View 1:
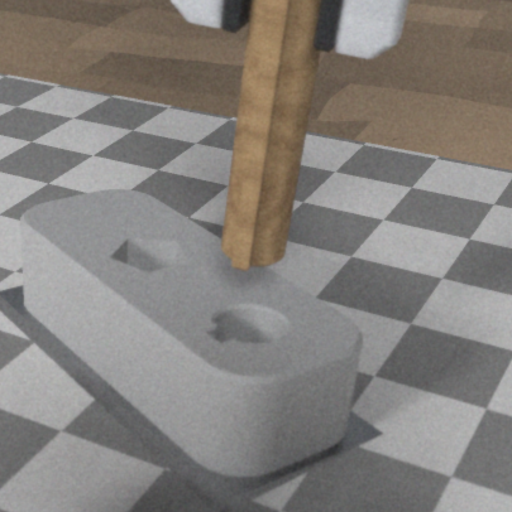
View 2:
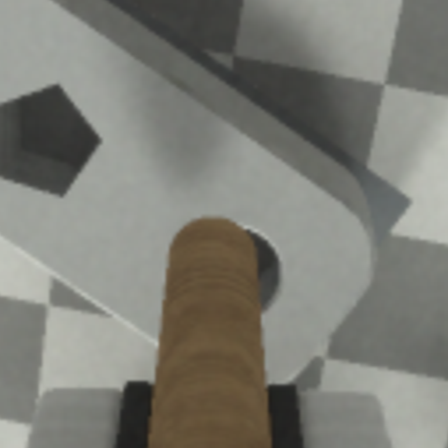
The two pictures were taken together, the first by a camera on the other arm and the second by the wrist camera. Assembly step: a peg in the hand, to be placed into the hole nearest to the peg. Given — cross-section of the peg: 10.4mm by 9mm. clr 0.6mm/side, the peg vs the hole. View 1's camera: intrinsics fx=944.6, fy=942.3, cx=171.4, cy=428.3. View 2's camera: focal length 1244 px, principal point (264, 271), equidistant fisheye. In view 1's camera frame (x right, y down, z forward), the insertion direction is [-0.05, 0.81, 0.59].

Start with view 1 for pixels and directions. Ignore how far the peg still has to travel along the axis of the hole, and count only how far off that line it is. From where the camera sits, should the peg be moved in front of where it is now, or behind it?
in front

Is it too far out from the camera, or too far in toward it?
Too far out from the camera, 5 mm.
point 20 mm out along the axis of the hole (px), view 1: (265, 187)
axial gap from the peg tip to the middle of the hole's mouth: 8 mm
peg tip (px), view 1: (252, 252)

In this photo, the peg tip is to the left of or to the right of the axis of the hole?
left
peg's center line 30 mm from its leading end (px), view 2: (210, 388)
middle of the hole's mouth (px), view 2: (234, 273)

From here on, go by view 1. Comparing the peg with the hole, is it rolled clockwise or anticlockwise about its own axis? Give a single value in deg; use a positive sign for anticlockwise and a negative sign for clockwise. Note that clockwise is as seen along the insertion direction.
34
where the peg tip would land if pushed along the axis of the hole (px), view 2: (217, 233)

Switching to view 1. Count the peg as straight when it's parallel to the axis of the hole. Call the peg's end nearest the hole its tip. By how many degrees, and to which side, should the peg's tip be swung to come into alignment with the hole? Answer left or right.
2 degrees, right

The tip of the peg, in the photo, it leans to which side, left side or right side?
left

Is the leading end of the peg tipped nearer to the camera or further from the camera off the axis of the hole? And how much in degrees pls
further, 4°

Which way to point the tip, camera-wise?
Toward the camera.
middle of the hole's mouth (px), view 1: (250, 322)
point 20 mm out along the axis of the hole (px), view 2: (225, 338)
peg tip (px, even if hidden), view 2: (212, 256)
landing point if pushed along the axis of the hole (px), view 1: (246, 306)
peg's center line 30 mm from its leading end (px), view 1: (285, 31)

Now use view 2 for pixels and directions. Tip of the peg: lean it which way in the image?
Right

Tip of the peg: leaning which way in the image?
Left
